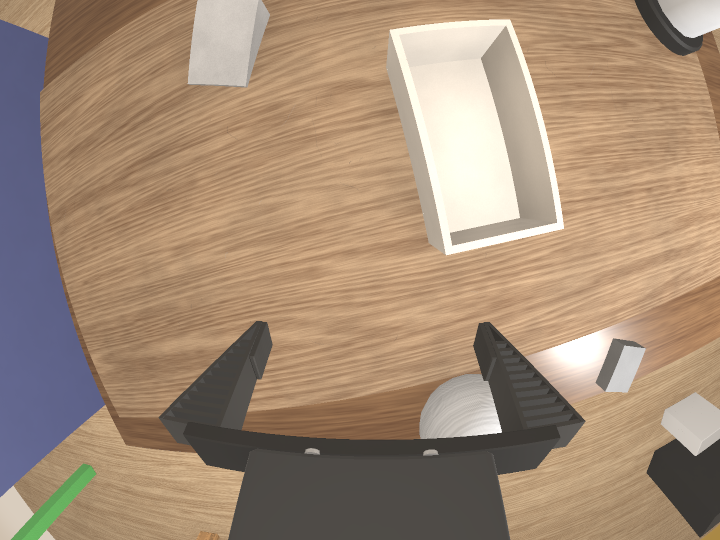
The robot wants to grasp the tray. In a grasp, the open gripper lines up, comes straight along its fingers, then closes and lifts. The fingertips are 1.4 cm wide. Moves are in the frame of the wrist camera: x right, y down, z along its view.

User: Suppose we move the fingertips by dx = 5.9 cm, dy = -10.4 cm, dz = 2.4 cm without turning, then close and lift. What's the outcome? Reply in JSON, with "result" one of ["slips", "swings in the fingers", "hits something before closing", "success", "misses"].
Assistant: {"result": "success"}

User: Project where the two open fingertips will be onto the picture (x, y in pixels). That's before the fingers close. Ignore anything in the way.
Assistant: (392, 131) and (546, 143)

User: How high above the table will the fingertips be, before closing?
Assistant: 3.1 cm
